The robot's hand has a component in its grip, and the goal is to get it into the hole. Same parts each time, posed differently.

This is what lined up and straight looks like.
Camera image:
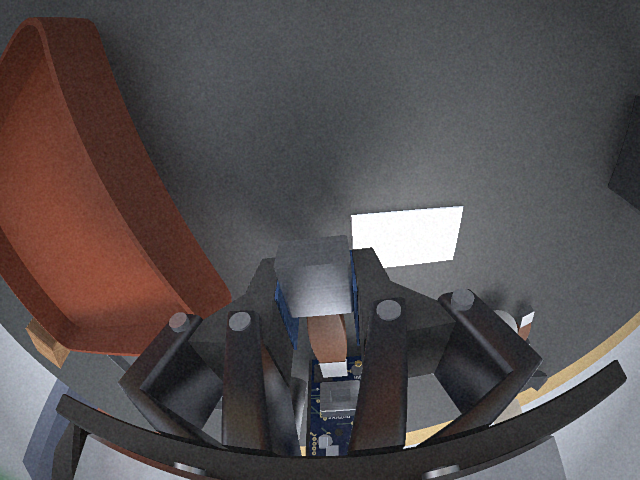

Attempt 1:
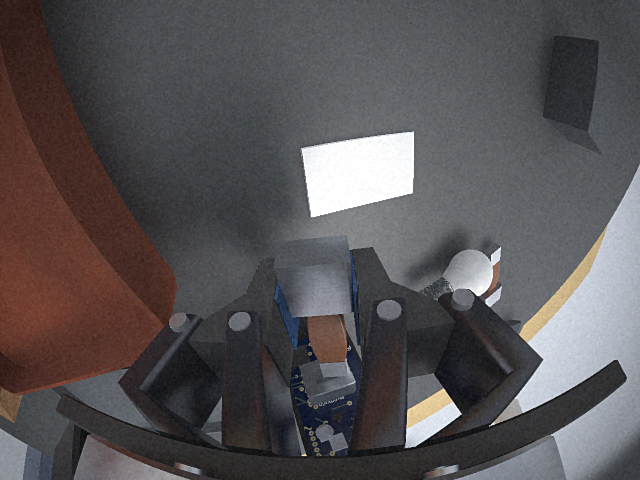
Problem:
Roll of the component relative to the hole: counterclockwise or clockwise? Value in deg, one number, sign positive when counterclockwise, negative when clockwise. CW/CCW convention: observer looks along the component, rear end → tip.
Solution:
-18
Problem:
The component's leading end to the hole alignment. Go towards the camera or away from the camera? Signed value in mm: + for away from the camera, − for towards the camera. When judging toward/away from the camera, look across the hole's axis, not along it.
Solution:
0.9
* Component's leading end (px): (335, 370)
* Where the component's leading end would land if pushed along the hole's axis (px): (335, 373)
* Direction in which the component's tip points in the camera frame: [0.15, 0.83, 0.54]

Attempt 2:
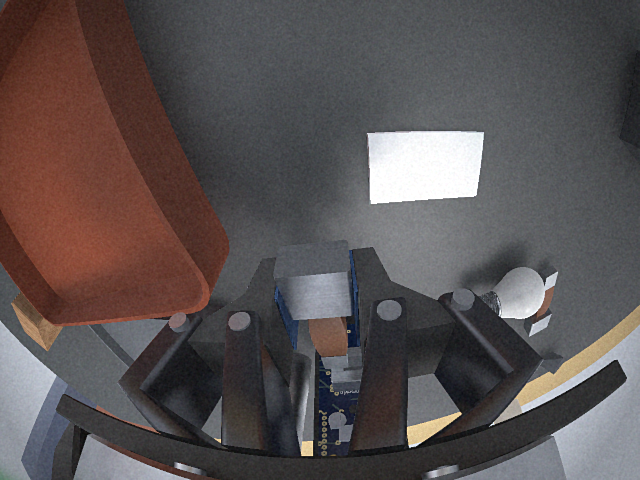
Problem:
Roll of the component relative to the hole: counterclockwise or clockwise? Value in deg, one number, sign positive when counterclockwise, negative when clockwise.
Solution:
-1
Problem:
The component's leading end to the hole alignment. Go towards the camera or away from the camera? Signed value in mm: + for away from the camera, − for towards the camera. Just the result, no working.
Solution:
-1.2
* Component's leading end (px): (336, 362)
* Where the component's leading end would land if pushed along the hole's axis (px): (336, 362)
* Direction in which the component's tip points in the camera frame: [0.16, 0.77, 0.62]

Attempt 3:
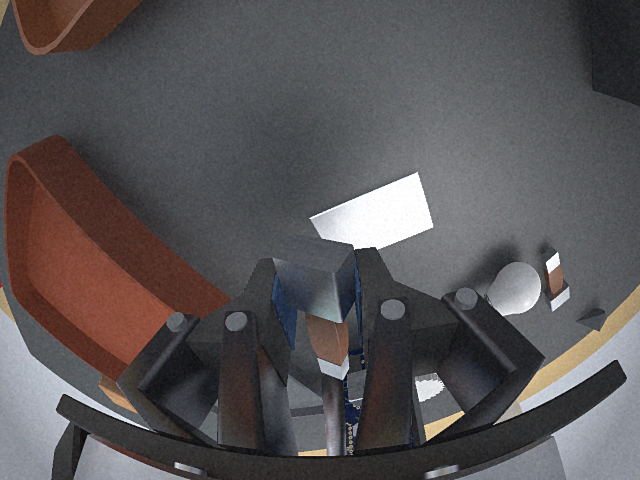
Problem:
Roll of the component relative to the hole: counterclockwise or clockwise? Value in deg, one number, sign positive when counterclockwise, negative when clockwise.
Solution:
-28
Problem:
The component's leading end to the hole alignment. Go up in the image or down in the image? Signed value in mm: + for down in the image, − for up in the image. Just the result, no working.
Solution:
-5.8
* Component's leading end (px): (335, 370)
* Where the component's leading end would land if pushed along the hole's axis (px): (363, 394)
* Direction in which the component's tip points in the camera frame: [0.15, 0.83, 0.54]
